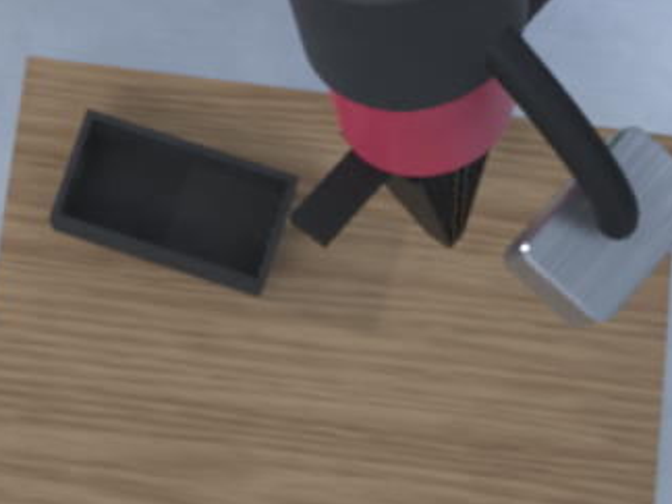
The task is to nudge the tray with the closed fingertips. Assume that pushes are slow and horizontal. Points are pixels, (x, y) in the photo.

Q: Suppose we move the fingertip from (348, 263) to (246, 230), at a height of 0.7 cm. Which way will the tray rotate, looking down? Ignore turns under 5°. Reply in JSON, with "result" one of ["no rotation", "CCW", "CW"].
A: {"result": "no rotation"}
